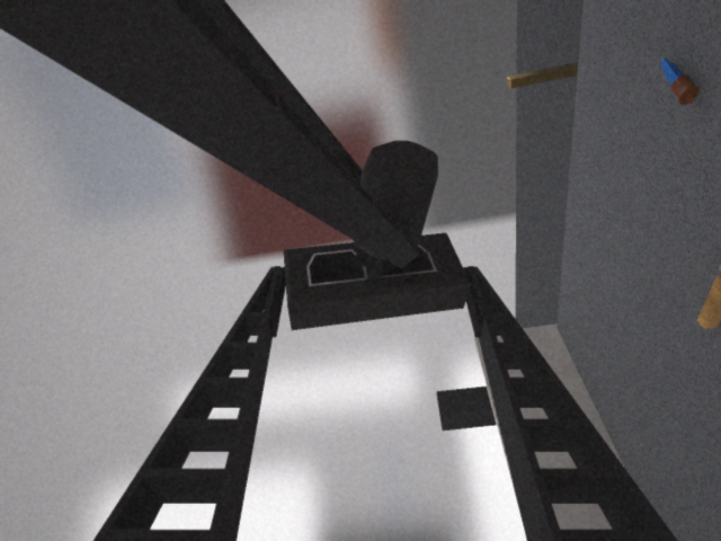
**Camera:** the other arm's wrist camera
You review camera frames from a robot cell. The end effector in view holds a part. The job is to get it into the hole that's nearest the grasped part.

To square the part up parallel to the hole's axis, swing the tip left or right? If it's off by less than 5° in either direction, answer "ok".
right
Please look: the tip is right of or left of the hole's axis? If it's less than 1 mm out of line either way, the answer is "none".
left
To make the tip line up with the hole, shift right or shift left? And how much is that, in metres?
0.0081 m right
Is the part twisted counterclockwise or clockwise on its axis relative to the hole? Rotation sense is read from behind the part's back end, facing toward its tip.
counterclockwise
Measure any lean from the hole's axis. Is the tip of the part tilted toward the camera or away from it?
toward
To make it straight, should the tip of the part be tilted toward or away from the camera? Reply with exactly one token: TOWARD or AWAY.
AWAY
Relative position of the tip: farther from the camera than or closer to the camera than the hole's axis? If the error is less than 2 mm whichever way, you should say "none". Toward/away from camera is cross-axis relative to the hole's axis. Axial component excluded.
closer
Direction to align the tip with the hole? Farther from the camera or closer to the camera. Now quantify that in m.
0.0042 m farther
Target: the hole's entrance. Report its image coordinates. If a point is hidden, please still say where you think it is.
(403, 259)
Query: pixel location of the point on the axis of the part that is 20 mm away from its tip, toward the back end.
(392, 212)
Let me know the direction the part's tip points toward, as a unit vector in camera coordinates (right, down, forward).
[-0.14, 0.76, 0.63]
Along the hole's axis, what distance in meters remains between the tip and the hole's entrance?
0.0040 m
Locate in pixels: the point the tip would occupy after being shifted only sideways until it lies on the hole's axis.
(404, 251)
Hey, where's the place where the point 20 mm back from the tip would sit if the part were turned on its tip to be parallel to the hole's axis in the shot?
(385, 215)
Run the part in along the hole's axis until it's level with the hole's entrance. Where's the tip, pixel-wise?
(381, 264)
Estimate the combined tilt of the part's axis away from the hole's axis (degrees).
9
